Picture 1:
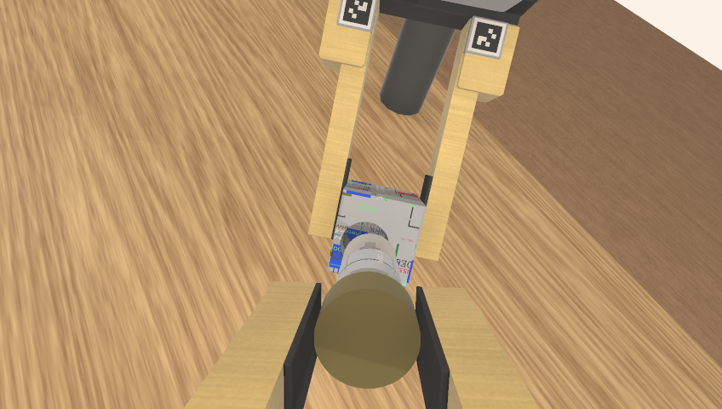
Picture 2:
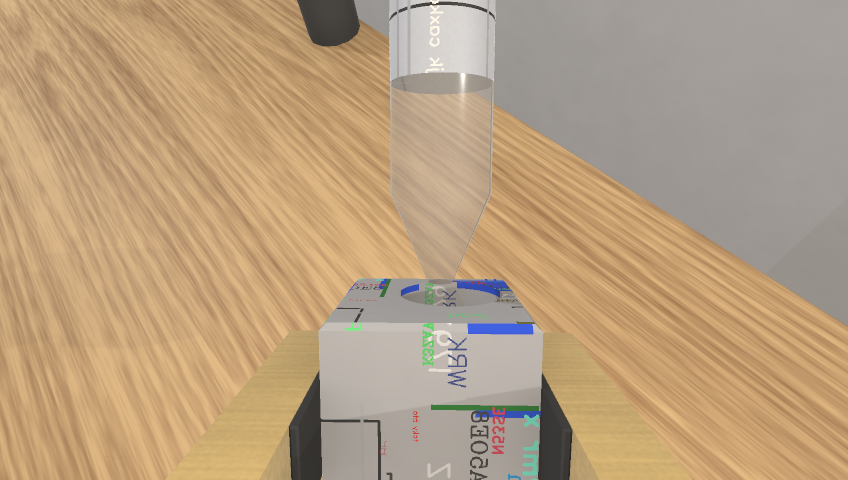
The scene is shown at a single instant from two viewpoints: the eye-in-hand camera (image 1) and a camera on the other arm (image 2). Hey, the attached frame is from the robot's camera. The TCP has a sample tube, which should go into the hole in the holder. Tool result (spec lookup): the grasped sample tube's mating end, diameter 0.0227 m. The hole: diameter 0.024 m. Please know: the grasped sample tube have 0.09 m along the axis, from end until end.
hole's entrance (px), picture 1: [364, 246]
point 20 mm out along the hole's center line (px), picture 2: [451, 207]
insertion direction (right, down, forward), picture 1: [0.03, -0.16, 0.99]
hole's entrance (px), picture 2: [450, 292]
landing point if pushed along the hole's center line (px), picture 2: [440, 293]
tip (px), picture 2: [440, 281]
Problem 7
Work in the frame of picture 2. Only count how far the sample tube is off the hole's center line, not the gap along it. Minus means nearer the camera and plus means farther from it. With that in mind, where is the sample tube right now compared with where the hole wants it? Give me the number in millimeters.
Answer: -1.0 mm
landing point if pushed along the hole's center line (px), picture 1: [370, 245]
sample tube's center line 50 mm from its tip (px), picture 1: [368, 284]
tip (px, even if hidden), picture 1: [370, 246]
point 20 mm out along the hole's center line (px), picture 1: [363, 258]
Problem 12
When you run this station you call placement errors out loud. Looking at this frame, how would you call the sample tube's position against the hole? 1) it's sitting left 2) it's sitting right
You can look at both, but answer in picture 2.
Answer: 1
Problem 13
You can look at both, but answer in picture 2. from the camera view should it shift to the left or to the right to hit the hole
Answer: to the right
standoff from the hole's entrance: 2.8 mm
